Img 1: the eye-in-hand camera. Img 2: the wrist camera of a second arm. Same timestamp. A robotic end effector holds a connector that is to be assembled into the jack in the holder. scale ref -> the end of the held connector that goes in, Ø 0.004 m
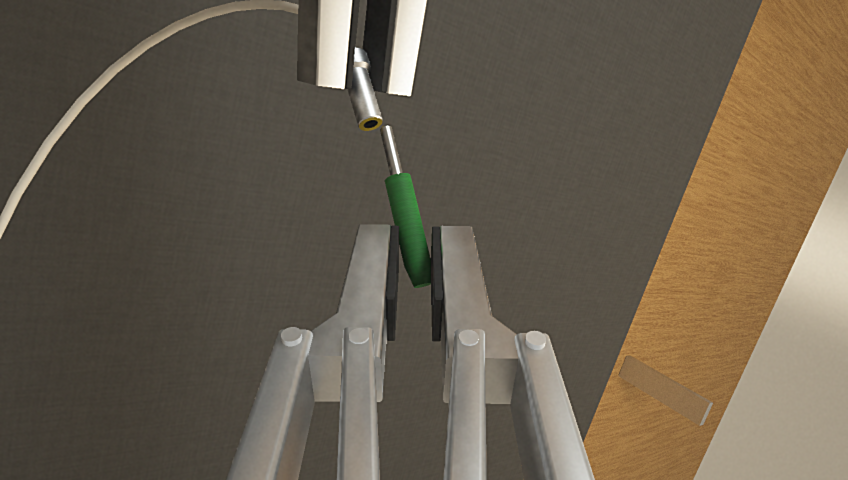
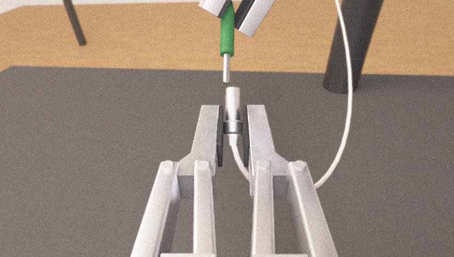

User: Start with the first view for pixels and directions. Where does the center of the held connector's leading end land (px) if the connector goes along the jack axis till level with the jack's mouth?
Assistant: (383, 121)
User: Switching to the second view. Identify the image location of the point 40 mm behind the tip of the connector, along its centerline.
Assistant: (227, 20)
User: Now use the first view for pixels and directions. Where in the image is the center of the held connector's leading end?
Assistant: (385, 127)
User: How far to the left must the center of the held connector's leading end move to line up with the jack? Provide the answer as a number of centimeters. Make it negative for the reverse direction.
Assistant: 0.43
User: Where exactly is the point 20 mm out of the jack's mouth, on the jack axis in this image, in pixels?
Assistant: (387, 178)
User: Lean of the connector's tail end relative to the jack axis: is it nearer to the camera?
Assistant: No
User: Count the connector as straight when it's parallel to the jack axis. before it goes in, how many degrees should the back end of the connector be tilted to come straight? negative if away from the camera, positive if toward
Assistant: +3°
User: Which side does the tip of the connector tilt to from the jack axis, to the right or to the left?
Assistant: Right
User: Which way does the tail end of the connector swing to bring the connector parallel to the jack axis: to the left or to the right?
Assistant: Right
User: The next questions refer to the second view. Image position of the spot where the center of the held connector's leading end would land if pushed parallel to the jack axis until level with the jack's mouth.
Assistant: (226, 87)
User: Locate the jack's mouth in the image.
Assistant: (232, 88)
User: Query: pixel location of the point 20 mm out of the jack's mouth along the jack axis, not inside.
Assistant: (232, 55)
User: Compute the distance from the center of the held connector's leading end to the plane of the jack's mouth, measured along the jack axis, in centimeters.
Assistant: 0.24 cm
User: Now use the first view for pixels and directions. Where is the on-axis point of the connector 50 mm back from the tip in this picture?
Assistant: (420, 276)
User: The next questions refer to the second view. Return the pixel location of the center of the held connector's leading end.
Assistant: (226, 83)
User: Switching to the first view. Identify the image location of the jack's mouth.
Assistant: (370, 124)
